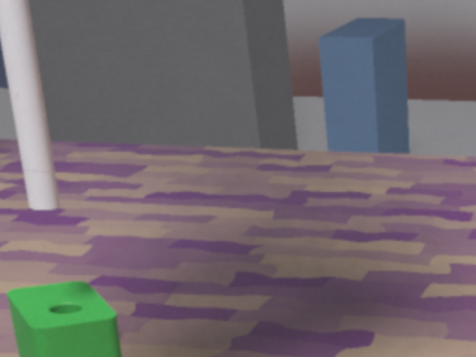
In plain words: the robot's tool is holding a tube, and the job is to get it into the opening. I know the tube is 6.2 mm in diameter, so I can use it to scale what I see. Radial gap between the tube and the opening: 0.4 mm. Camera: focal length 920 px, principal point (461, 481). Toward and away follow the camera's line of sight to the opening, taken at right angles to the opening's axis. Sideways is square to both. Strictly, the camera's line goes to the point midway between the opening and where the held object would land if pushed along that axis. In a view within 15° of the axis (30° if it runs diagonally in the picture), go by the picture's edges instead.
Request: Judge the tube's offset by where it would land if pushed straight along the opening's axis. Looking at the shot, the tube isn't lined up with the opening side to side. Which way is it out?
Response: Left

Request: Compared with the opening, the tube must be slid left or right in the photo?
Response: Right

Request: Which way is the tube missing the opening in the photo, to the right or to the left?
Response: It's missing it to the left.
